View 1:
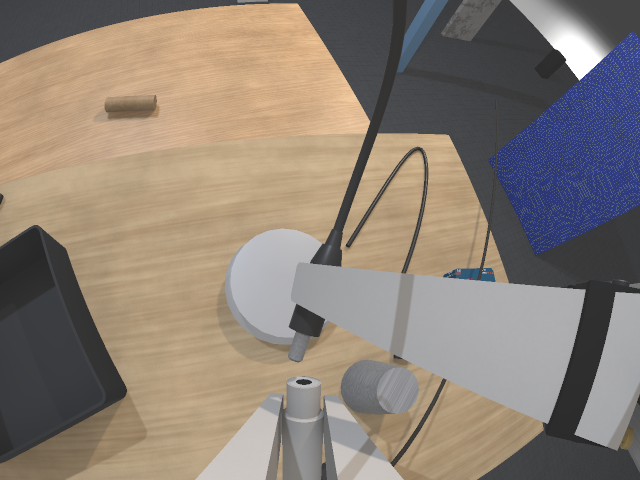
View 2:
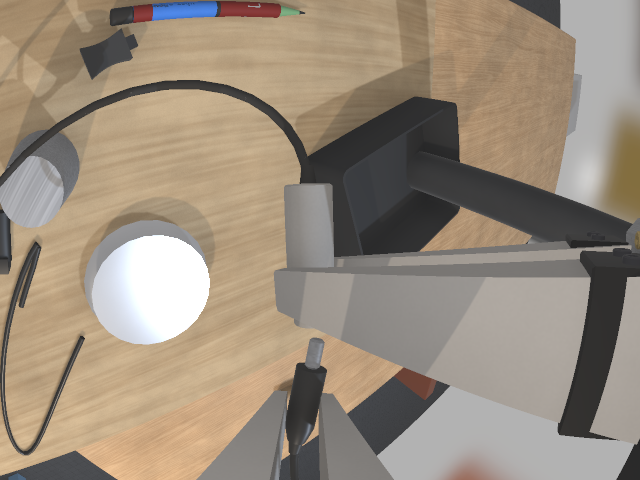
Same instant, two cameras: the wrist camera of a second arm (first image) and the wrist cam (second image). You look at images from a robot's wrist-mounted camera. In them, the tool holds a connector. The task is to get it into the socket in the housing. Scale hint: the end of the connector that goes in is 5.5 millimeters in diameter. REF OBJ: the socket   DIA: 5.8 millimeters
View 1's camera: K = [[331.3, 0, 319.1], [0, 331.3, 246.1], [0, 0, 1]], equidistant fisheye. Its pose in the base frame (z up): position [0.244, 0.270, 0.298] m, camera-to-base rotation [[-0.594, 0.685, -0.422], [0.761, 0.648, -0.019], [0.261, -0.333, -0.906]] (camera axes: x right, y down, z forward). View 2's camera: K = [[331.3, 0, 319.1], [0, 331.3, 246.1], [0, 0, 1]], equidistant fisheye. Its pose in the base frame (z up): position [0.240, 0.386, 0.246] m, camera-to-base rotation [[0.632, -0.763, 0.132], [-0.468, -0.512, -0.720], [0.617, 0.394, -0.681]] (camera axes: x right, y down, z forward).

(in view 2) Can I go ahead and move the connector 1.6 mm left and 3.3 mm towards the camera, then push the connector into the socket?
Not yet. Swing the connector's rear end 13.0 degrees right and 11.0 degrees away from the camera, pivoting on its leading end. Then make that move, and slide it straight in.
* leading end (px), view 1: (294, 360)
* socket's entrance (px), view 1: (303, 382)
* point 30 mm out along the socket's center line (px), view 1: (306, 299)
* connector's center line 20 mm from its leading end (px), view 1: (312, 307)
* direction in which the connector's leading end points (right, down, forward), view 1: [-0.31, 0.94, -0.10]
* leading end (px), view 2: (317, 339)
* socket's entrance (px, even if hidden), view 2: (312, 321)
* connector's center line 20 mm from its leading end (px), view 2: (307, 389)
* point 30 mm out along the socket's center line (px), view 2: (315, 395)
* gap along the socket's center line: 8.0 mm
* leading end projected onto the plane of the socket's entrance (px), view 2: (316, 318)
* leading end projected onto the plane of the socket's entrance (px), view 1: (294, 380)
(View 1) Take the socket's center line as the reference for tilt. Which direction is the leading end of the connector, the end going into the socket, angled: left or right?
left
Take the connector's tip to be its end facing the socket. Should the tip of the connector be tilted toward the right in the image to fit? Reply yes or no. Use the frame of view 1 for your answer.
yes
